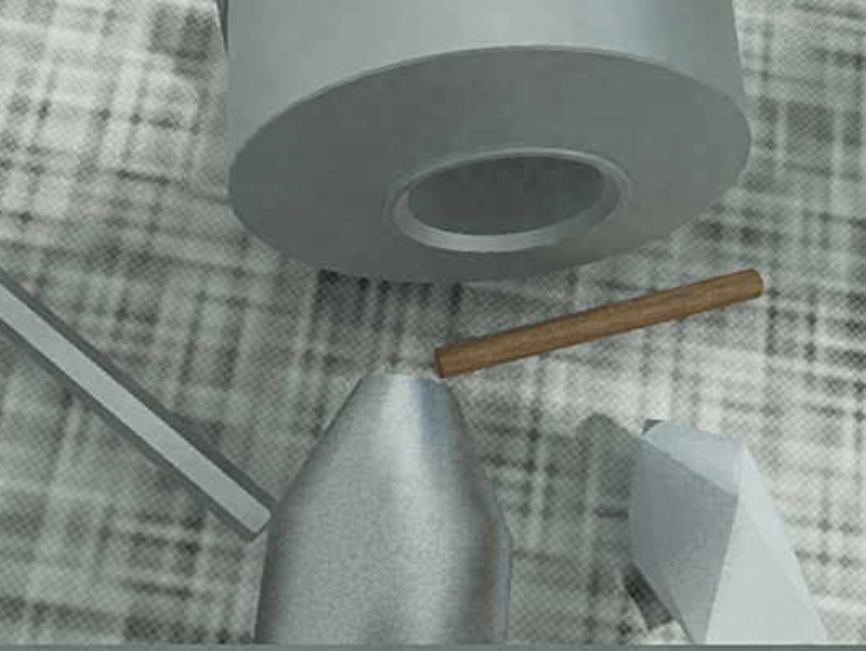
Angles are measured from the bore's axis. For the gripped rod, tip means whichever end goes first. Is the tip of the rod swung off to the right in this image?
Yes.
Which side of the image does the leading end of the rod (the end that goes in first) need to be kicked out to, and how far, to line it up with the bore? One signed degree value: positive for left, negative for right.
8°
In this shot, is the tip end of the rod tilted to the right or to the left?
It's tilted to the right.
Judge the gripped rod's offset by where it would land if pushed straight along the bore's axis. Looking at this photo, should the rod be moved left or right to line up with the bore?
It should be moved right.
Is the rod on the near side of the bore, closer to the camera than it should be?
Yes
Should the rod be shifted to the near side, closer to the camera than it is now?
No
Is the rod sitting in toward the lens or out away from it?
in
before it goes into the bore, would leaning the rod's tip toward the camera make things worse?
no
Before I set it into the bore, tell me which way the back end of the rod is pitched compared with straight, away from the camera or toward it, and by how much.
Toward the camera by 2°
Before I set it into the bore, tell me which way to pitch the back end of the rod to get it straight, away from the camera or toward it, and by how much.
Away from the camera by 2°
